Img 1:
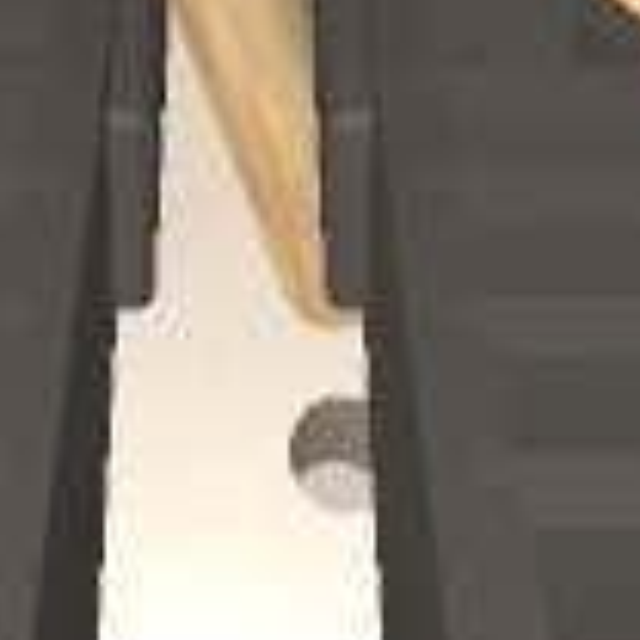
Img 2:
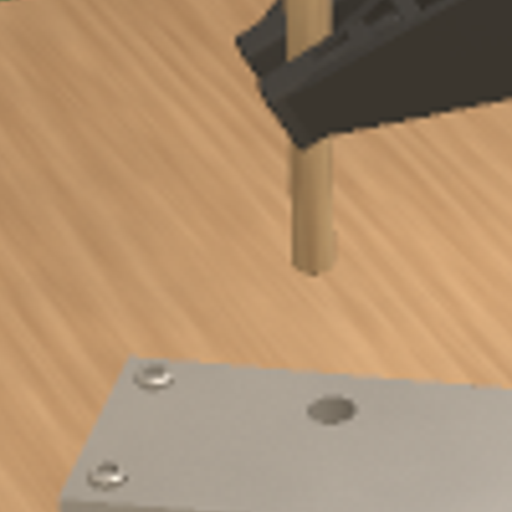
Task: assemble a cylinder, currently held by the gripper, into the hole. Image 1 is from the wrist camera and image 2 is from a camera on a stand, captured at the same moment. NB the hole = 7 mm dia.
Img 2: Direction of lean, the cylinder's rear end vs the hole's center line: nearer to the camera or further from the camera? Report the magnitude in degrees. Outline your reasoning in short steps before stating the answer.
If it were straight, the cylinder would be seen about 58° from end-on
It's seen about 49° from end-on
Its rear end leans 58 - 49 = 9° nearer to the camera, so its tip points further from the camera
=> 9° nearer
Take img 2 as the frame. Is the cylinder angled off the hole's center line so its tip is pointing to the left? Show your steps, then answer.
Tip at (313, 264)
30 mm back along its center line: (309, 90)
If it were straight, that would be at (301, 72)
The difference has a component of 7.1 px to the right
At about 7.62 px/mm, that's 7.1 / 7.62 = 0.9 mm
Its rear end leans asin(0.9 / 30) = 2° that way, so its tip points to the left
=> Yes
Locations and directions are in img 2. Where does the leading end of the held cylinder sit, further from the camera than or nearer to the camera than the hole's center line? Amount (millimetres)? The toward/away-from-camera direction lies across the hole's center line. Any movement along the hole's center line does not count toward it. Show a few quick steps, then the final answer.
Img 2: tip at (313, 264), hole at (331, 410)
Img 1: tip at (335, 278), hole at (343, 453)
Let g be the gap along the axis, d the offset away from img 2's camera, and s the offset to the right in img 2
s ≈ -1.3 mm
In img 2 it looks 20.4 mm out along the axis: 0.82 g + 0.57 d = 20.4
In img 1 it looks -1.6 mm across the axis (right is positive): 1.0 d - 0.05 s = -1.6
Solving: g = 26.0 mm, d = -1.7 mm
=> 1.7 mm nearer
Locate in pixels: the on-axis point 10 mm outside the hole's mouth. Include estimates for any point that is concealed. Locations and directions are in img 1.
(349, 402)
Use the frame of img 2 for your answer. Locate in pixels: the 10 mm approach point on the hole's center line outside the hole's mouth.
(328, 352)
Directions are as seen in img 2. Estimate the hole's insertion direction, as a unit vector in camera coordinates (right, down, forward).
[-0.01, 0.83, 0.56]
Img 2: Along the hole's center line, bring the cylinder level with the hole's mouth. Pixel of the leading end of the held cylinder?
(323, 417)
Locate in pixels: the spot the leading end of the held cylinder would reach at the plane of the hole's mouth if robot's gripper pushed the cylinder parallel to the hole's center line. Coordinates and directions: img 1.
(322, 426)
